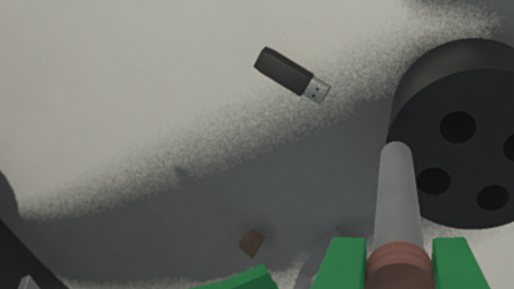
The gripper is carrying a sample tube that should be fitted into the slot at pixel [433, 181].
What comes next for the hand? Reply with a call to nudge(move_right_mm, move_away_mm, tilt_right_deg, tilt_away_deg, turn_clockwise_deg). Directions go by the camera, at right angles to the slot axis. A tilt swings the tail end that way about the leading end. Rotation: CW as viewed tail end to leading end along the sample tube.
nudge(19.2, 26.4, -4, 14, 0)
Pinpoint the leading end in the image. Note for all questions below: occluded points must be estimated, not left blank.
(396, 155)
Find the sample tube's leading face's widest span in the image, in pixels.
28 px
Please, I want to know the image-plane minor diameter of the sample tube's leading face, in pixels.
26 px
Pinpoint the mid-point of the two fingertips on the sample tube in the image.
(399, 252)
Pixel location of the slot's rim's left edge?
(416, 181)
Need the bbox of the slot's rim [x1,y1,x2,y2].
[416, 167, 451, 195]
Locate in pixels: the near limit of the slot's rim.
(434, 167)
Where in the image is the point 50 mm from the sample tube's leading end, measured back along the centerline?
(397, 201)
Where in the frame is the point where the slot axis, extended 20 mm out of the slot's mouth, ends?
(434, 205)
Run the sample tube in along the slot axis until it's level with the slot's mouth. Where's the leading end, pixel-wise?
(398, 137)
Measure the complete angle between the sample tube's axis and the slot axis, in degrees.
14.7 degrees
